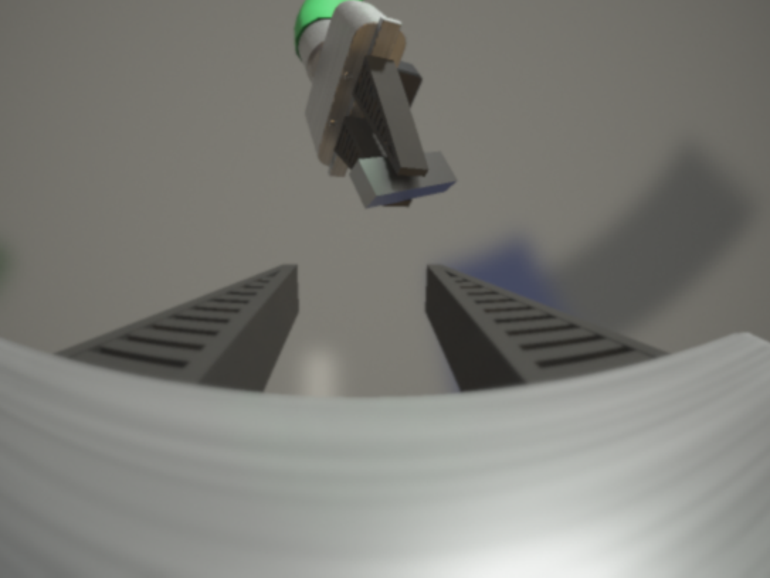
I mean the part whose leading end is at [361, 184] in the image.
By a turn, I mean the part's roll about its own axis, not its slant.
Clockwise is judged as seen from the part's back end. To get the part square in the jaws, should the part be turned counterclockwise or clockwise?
clockwise

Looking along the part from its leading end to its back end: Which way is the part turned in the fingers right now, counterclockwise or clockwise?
clockwise

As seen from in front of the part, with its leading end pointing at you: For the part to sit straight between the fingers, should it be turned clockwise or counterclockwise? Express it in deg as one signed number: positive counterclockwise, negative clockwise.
16

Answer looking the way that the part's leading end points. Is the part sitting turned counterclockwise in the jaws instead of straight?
yes
